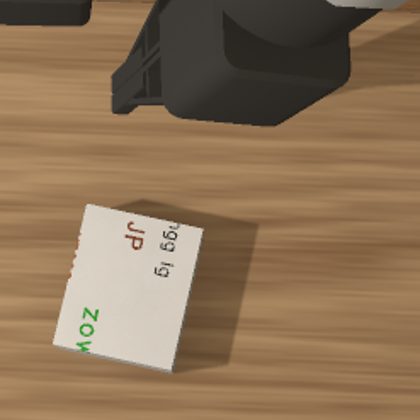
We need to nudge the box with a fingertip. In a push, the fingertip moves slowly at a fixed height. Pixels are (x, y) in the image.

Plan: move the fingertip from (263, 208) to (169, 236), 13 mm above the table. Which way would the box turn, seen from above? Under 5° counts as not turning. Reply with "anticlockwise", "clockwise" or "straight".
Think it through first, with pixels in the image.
In the image, it goes mostly left.
The center of mass is at (130, 289).
The push's line passes above the center of mass.
Pushing left, above the center of mass, turns it counterclockwise.
Answer: anticlockwise
